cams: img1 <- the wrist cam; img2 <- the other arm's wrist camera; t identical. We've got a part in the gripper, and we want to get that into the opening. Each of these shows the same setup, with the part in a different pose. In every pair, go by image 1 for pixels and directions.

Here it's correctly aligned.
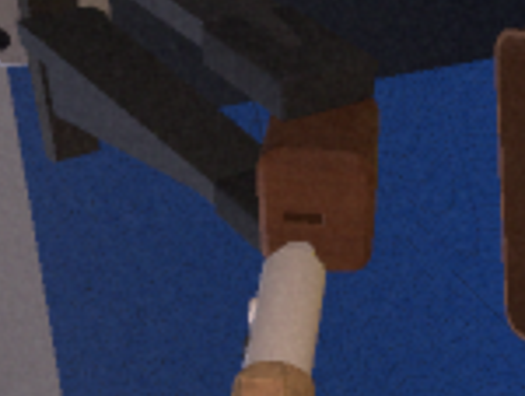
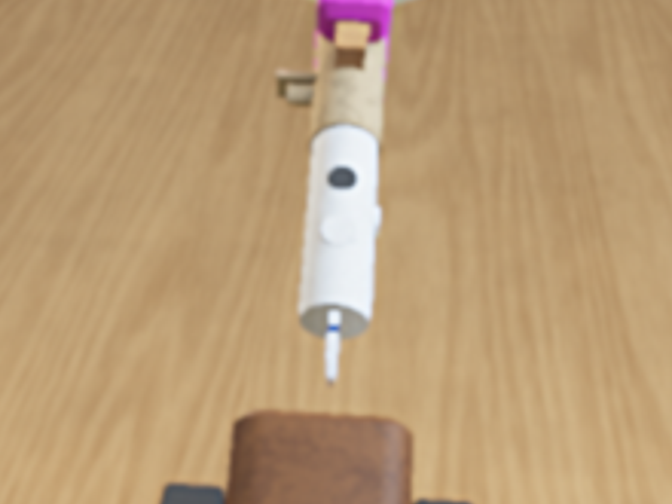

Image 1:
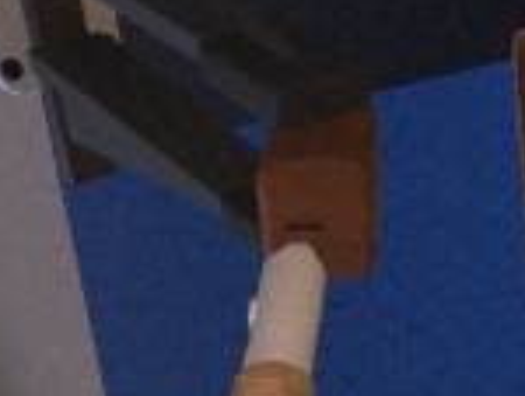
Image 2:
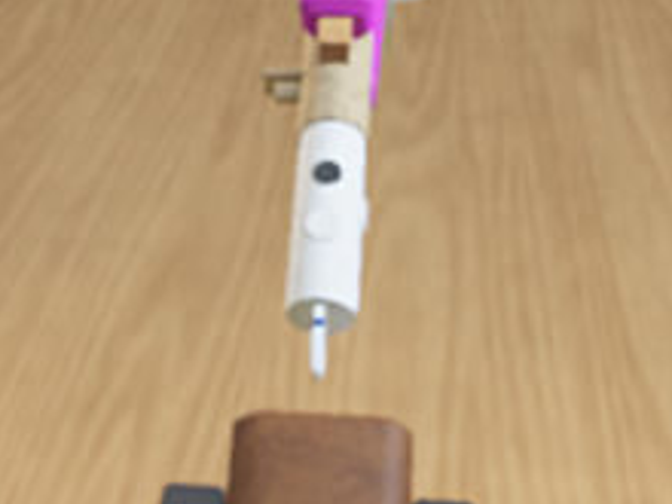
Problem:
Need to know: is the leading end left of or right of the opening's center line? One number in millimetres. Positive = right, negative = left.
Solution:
-0.4
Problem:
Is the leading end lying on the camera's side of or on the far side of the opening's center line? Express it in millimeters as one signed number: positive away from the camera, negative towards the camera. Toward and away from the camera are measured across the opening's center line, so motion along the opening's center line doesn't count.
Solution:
-1.5
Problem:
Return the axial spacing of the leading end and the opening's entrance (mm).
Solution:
7.1
